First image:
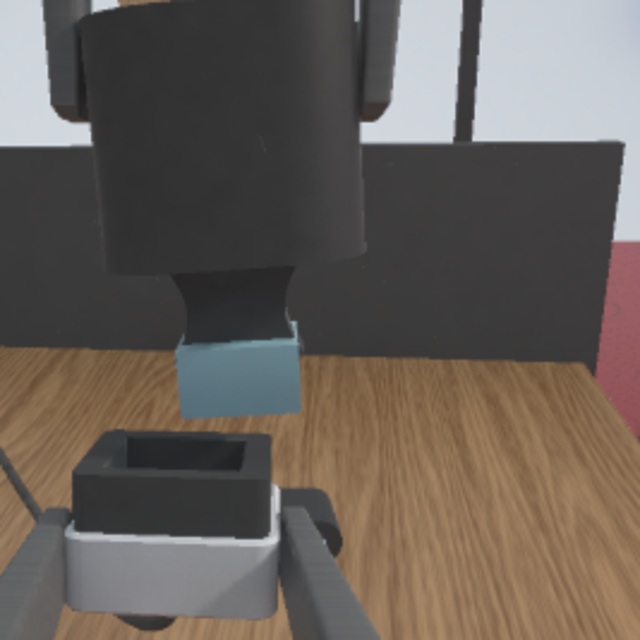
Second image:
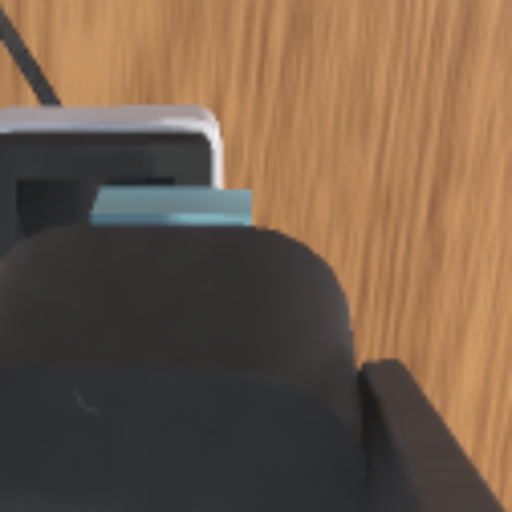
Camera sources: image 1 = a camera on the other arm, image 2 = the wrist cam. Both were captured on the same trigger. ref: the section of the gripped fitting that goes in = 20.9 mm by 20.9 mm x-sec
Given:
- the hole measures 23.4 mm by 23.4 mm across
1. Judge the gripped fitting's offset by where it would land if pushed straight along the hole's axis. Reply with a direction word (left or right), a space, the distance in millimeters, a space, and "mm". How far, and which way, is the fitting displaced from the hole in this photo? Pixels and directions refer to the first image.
right 11.6 mm
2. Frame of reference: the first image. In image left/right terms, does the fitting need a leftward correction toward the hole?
Yes
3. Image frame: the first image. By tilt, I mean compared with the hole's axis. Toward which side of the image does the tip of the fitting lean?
Right
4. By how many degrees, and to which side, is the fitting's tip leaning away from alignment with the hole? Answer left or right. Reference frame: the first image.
5 degrees, right
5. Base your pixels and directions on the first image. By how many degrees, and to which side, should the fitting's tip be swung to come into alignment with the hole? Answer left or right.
5 degrees, left
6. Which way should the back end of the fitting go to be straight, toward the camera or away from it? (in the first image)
Away from the camera, by 4°.
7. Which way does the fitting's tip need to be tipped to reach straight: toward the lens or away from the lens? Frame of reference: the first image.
Toward the lens, by 4°.
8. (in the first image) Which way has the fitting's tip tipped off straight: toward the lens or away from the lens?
Away from the lens, by 4°.
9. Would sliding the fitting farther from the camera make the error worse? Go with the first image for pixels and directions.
Yes
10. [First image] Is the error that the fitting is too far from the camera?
Yes
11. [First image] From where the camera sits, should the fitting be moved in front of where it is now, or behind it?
in front
